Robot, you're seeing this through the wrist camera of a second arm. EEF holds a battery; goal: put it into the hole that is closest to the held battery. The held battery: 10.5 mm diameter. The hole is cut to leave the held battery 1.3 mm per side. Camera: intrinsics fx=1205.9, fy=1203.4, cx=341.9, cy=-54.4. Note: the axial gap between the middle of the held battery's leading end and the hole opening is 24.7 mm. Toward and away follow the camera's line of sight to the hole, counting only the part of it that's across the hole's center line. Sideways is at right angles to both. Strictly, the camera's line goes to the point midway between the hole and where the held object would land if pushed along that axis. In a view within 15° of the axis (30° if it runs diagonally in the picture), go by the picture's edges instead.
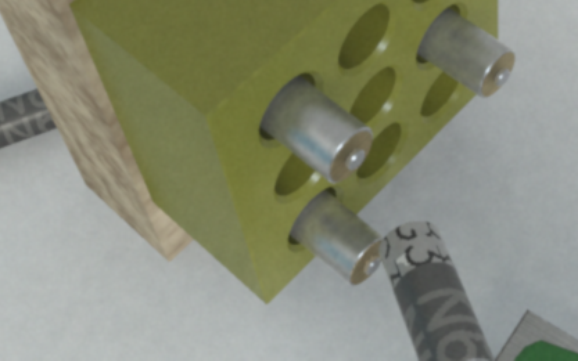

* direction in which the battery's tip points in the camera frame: [-0.26, -0.57, 0.78]
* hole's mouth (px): (304, 168)

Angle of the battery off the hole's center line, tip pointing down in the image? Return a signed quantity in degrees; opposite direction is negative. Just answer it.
-23.9

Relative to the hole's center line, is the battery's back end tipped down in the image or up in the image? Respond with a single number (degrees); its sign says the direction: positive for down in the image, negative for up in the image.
23.9

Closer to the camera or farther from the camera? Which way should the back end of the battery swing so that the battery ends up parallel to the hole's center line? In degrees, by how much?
farther, 21.7 degrees

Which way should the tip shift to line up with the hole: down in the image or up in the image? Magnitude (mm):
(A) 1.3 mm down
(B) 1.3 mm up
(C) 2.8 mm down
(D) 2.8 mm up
A

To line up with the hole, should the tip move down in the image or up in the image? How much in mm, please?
down, 1.3 mm
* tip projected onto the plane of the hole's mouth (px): (301, 156)
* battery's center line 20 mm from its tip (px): (449, 344)
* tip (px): (409, 241)

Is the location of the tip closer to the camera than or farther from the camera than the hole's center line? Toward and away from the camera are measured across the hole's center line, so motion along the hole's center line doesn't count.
closer

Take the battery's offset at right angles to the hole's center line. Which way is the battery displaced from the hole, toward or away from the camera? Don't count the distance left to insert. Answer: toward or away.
toward
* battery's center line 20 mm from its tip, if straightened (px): (507, 319)
